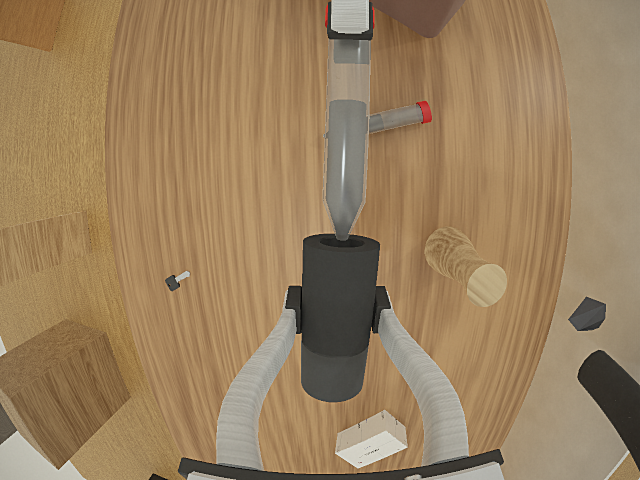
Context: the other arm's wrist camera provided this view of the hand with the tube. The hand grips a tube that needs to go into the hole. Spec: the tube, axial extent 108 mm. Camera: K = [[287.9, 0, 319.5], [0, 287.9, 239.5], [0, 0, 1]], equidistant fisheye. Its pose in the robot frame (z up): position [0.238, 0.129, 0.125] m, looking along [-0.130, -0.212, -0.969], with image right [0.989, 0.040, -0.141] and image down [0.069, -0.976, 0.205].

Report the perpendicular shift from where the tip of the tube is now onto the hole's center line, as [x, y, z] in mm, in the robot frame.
[0.0, 0.0, 0.0]

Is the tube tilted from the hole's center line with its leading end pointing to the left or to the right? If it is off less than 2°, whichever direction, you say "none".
none

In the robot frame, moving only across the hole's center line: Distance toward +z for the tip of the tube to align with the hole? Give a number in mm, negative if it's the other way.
0.0

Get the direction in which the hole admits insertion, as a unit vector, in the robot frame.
[0.00, -1.00, -0.02]
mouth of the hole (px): [341, 241]
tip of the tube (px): [341, 239]
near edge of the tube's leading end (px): [341, 240]
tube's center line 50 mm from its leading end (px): [347, 125]
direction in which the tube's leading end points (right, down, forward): [-0.04, 0.97, 0.23]
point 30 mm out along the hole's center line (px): [345, 173]
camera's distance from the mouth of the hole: 12.9 cm
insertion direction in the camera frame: [-0.04, 0.97, 0.23]
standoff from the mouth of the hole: 1.1 mm
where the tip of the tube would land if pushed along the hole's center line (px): [341, 241]
